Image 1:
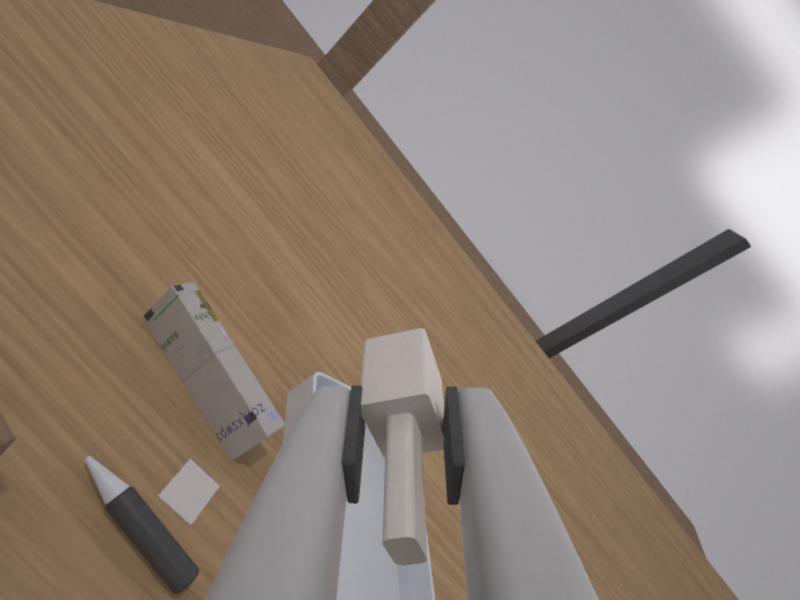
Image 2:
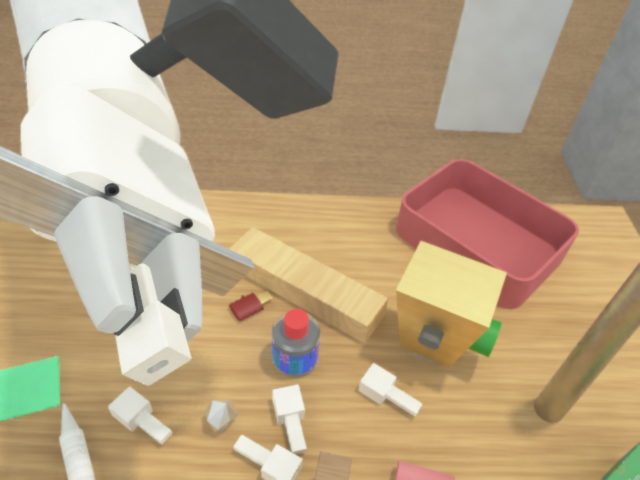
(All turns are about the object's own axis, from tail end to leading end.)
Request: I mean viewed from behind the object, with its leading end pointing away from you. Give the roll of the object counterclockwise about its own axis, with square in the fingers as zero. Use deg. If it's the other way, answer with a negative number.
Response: 16

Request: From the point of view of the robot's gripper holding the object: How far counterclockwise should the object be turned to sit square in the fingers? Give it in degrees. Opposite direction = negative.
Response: -16

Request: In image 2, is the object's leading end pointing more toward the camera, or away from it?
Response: toward

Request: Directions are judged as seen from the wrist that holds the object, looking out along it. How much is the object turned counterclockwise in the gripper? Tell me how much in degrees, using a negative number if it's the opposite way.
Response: 16
